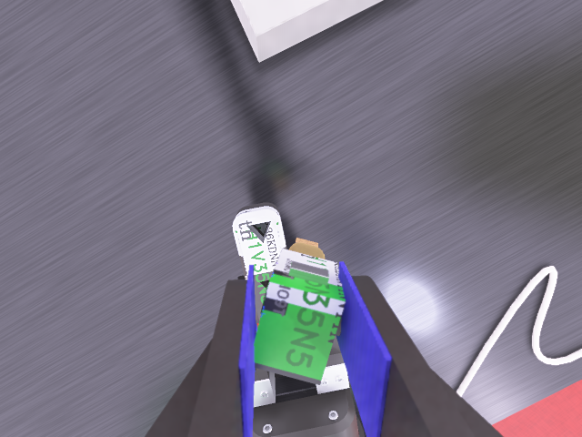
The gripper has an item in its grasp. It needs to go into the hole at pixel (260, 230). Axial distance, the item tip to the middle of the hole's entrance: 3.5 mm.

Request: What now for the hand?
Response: Swing the item's rear end 7° right and 5° to the far side, pivoting on its tip. Turn it 24° counterclockwise, as seen from its rear end. Shift the item 18.4 mm left and 8.3 mm to the near side. Then push it straight in.
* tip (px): (305, 246)
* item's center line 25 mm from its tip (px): (303, 265)
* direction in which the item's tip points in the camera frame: [0.07, -0.19, 0.98]
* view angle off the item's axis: 16°
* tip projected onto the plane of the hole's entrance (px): (305, 243)
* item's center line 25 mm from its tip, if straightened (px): (313, 270)
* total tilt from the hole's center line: 9°
